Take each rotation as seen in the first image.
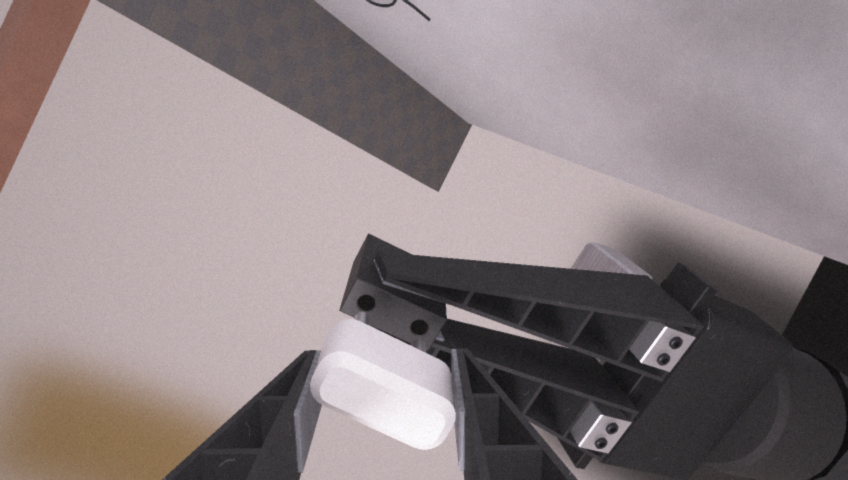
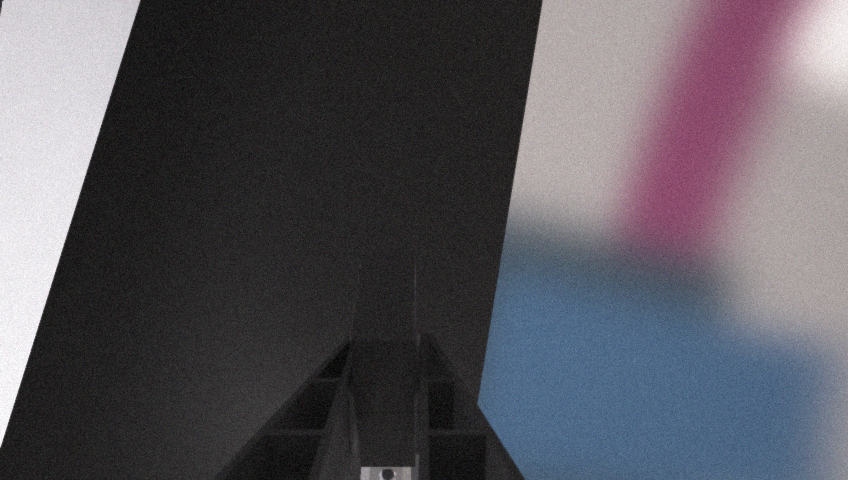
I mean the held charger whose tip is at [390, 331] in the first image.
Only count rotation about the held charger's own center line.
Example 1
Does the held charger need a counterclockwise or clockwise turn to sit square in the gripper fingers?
counterclockwise
